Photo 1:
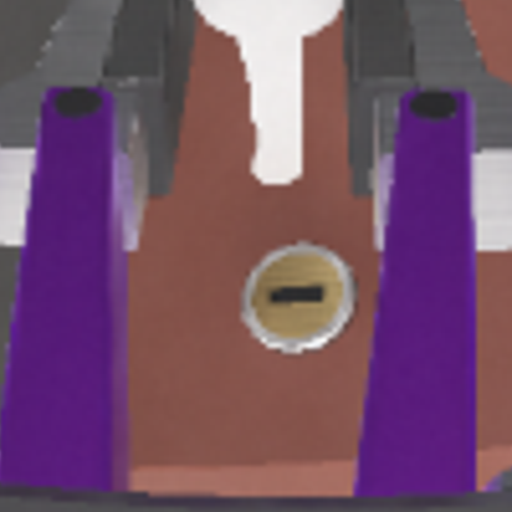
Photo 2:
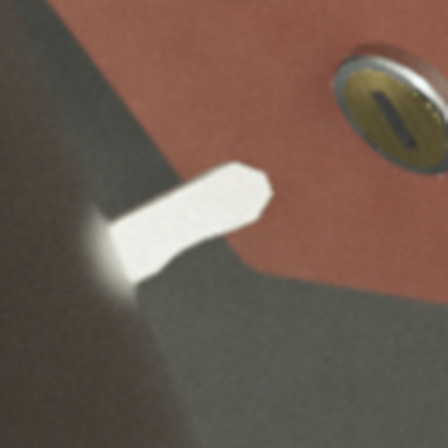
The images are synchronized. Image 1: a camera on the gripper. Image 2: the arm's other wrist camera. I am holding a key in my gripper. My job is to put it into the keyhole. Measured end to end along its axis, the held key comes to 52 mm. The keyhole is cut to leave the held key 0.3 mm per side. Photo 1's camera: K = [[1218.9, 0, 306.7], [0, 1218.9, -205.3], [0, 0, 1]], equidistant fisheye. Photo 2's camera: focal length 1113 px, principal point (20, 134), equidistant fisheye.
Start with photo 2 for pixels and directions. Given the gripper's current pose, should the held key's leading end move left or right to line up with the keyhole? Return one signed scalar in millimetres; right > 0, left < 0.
6.5

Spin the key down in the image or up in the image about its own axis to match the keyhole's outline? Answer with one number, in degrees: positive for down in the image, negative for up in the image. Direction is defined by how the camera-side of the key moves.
2

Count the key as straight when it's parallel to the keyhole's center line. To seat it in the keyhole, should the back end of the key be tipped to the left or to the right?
right

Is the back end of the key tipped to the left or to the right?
left

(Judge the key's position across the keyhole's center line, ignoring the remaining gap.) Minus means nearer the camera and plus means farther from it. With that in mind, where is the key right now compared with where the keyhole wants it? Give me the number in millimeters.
+12.9 mm

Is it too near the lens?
No
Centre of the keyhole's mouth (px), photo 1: (296, 294)
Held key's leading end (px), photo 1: (274, 179)
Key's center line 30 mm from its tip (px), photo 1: (270, 48)
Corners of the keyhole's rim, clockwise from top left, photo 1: (269, 288), (324, 284), (324, 300), (268, 305)
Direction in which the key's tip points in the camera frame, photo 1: [0.00, 0.79, 0.61]
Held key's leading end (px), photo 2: (262, 183)
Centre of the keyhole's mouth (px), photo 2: (394, 119)
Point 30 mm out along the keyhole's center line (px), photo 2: (225, 310)
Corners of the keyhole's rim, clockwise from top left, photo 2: (367, 90), (384, 89), (420, 148), (404, 148)
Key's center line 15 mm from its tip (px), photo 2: (155, 239)
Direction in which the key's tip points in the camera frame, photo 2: [0.88, -0.41, 0.25]
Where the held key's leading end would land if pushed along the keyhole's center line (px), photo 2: (316, 124)
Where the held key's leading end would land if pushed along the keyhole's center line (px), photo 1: (295, 210)

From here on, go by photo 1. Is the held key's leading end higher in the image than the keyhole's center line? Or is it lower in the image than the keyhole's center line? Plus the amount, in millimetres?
Higher, 14.4 mm

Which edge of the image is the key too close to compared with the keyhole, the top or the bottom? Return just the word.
top
